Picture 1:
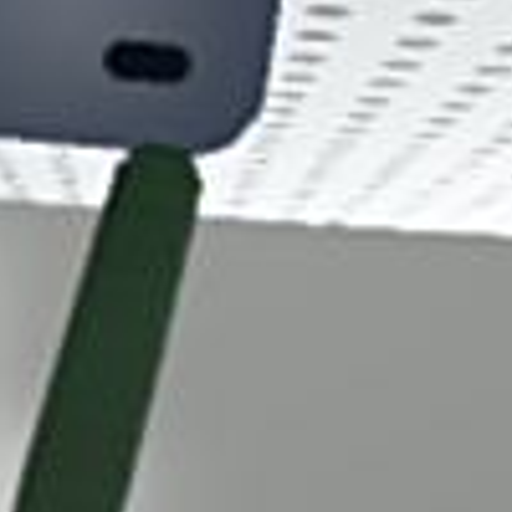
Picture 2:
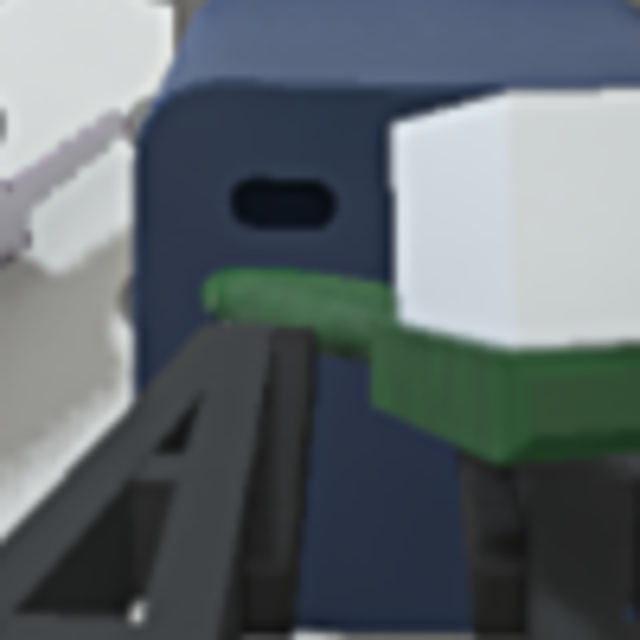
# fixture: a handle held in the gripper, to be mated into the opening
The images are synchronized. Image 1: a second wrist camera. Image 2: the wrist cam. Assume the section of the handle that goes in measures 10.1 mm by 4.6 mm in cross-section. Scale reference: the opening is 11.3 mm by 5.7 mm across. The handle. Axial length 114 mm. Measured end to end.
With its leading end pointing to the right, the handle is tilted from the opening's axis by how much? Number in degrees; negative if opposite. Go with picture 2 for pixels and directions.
-7
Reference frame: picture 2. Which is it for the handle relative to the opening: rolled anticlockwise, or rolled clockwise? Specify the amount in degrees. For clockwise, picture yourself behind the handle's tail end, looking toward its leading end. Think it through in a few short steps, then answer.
Across its leading end, its midline runs from (252, 278) to (253, 308)
Matched to the opening, that would run from (253, 278) to (253, 308)
So it's rolled about 2° anticlockwise
Final answer: anticlockwise, 2°
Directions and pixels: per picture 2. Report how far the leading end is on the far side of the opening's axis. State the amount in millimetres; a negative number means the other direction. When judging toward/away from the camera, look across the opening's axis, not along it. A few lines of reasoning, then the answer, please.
Picture 2: leading end at (253, 293), opening at (283, 204)
Picture 1: leading end at (165, 153), opening at (147, 62)
Let g be the gap along the axis, d the offset away from picture 2's camera, and s the offset to the right in picture 2
s ≈ -1.3 mm
In picture 2 it looks 8.6 mm out along the axis: 0.3 g + 0.95 d + 0.01 s = 8.6
In picture 1 it looks 10.1 mm out along the axis: 0.41 g - 0.87 d - 0.27 s = 10.1
Solving: g = 25.8 mm, d = 0.9 mm
Final answer: +0.9
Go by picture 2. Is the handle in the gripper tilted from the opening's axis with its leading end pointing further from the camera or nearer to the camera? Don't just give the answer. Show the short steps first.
Leading end at (253, 293)
50 mm back along its center line: (345, 319)
If it were straight, that would be at (205, 541)
The difference has a component of 223.5 px nearer to the camera
At about 13.46 px/mm, that's 223.5 / 13.46 = 16.6 mm
Its tail end leans asin(16.6 / 50) = 19° that way, so its leading end points further from the camera
Final answer: further
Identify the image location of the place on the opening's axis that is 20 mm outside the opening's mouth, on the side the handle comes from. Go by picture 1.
(150, 135)
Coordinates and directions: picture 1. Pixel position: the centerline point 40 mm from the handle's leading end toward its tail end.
(84, 449)
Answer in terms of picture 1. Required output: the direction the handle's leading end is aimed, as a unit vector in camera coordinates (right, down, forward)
[0.21, -0.57, 0.79]
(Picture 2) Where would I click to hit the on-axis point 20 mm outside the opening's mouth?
(272, 267)
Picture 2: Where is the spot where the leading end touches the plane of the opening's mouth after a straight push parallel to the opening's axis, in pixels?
(269, 210)
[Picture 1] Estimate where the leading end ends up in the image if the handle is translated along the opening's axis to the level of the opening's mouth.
(159, 57)
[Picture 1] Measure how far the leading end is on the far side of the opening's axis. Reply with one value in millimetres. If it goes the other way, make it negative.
-0.5
